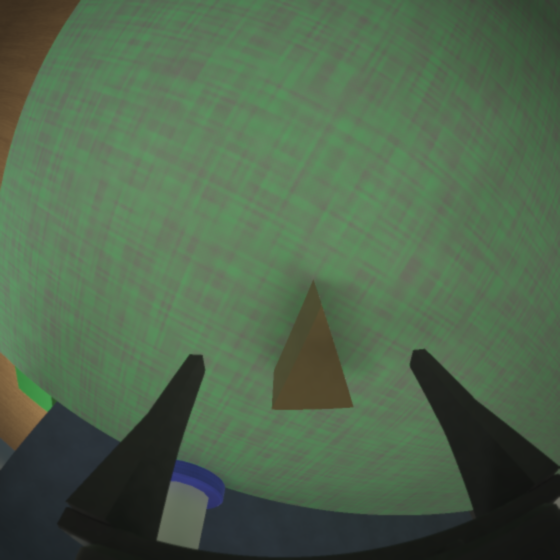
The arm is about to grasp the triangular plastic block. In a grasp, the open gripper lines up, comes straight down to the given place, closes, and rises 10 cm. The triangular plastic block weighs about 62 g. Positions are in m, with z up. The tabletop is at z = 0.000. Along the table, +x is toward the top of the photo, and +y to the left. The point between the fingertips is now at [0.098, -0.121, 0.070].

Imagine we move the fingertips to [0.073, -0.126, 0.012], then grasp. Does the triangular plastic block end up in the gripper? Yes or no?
Yes

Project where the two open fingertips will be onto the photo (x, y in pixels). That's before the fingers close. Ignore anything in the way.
[240, 344] and [376, 341]

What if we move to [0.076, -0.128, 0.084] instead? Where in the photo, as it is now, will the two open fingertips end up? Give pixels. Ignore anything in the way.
[221, 427] and [424, 416]

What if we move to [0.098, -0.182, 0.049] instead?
[345, 339] and [487, 327]

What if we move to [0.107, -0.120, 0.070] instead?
[199, 344] and [414, 340]

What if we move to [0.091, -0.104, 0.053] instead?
[182, 352] and [363, 352]

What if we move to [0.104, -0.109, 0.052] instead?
[189, 328] and [376, 327]

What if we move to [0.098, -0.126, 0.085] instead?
[206, 387] and [436, 377]

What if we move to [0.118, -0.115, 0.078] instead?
[177, 329] and [417, 325]

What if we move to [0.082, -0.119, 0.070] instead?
[205, 391] and [399, 387]
